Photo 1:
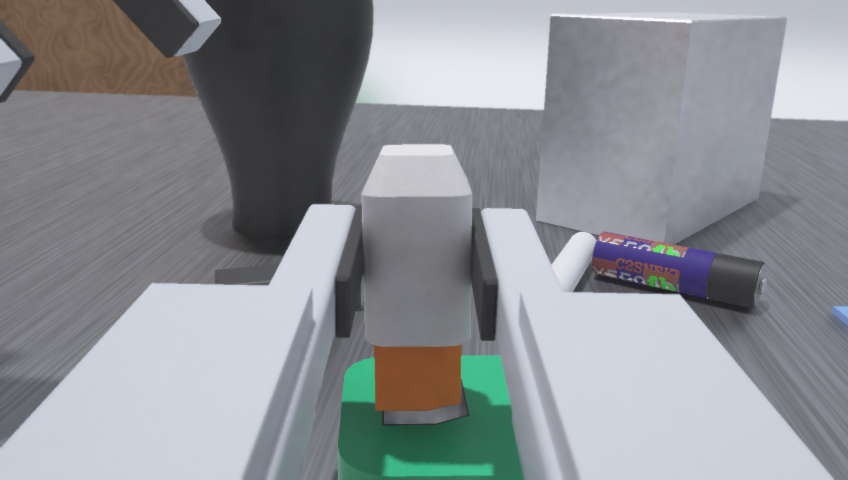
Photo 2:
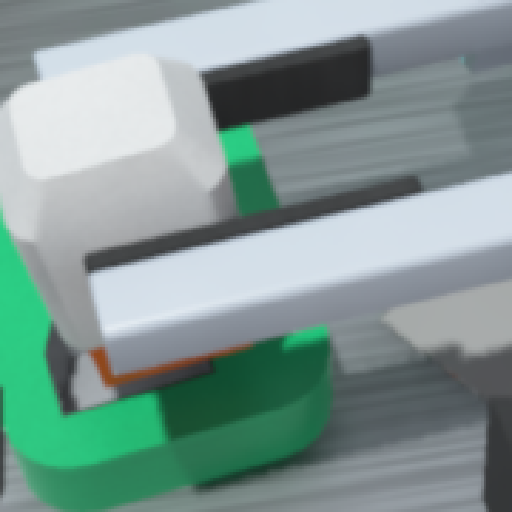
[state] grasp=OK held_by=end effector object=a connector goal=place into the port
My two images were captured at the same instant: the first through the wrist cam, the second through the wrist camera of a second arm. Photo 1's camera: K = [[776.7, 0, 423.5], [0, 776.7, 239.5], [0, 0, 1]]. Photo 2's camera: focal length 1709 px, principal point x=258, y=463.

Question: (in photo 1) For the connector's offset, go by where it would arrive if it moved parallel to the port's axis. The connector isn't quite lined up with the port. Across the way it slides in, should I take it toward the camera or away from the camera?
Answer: away
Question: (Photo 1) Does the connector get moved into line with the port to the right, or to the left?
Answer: right
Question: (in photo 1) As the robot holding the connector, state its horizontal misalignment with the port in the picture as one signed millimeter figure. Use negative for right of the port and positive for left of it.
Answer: +1.0 mm
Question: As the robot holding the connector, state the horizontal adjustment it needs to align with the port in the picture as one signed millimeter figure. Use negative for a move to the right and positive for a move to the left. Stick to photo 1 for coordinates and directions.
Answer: -1.0 mm
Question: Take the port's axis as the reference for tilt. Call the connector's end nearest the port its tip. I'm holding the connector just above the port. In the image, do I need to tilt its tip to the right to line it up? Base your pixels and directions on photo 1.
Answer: No
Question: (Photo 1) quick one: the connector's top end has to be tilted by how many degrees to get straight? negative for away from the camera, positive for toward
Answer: +5°
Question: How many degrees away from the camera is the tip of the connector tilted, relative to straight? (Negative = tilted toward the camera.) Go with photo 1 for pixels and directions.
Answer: -5°
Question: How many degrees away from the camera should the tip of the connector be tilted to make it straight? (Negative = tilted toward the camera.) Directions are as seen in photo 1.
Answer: 5°
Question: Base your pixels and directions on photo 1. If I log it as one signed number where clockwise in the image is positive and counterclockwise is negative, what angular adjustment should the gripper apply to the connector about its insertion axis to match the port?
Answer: -3°
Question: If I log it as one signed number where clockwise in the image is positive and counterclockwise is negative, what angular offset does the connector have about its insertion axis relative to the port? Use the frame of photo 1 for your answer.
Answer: 3°
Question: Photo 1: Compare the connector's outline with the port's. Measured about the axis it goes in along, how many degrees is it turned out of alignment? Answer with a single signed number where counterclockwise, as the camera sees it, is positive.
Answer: -3 degrees
